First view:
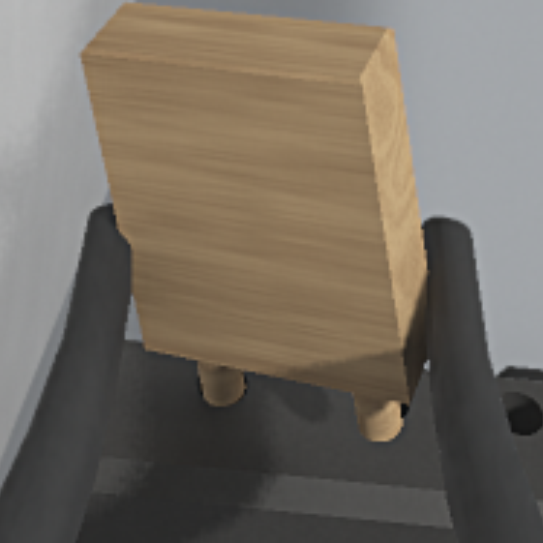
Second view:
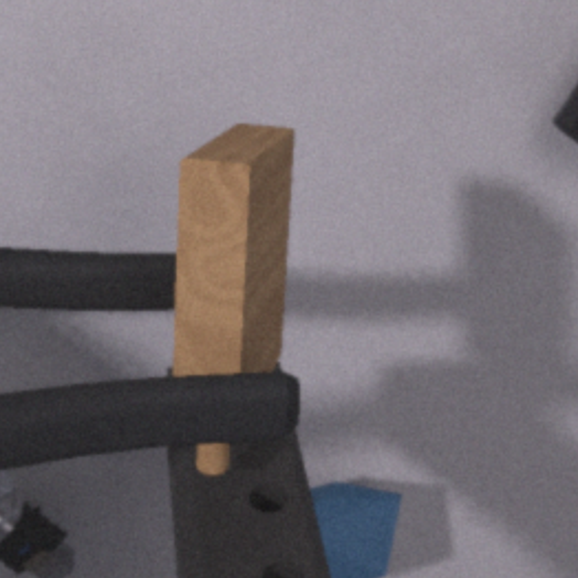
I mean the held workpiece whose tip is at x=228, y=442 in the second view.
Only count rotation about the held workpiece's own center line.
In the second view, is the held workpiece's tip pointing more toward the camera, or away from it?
away
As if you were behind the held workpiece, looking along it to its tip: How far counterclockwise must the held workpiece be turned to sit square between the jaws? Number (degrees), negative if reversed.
21
